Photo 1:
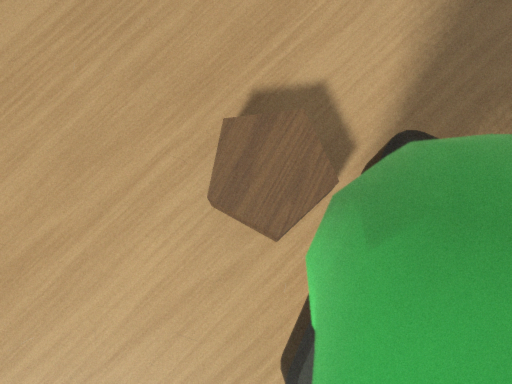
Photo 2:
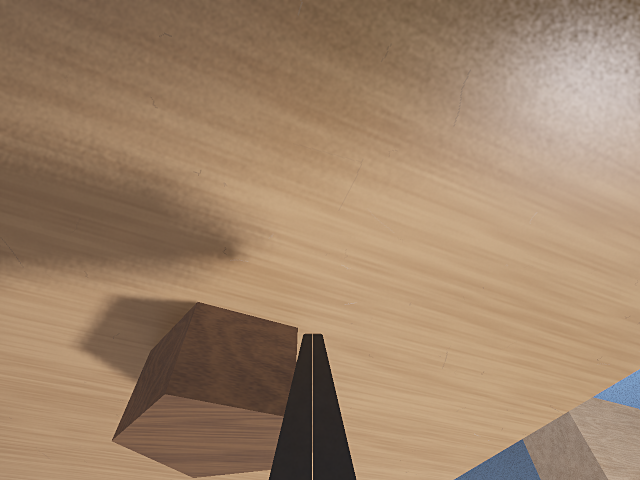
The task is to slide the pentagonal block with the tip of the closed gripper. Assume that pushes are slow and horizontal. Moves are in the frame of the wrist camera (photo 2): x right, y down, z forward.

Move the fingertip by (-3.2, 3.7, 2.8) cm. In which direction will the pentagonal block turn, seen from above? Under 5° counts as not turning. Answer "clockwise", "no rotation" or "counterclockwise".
no rotation

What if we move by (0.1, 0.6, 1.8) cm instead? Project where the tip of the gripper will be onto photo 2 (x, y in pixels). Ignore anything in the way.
(317, 343)

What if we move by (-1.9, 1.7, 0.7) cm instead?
(256, 384)

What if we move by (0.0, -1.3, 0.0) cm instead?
(312, 298)

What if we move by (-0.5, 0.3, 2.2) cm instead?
(299, 331)
